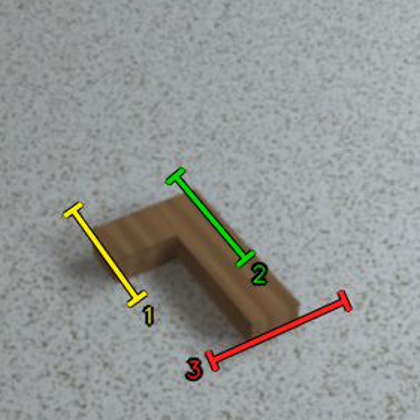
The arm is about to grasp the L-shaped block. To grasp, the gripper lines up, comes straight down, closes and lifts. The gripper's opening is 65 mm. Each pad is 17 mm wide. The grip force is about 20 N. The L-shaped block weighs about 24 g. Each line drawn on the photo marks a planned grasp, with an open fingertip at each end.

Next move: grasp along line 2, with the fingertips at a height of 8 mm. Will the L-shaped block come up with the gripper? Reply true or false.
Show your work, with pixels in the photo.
Open fingertips: (175, 176) and (245, 258)
Way in: a finger hits the L-shaped block at (240, 267).
Answer: false
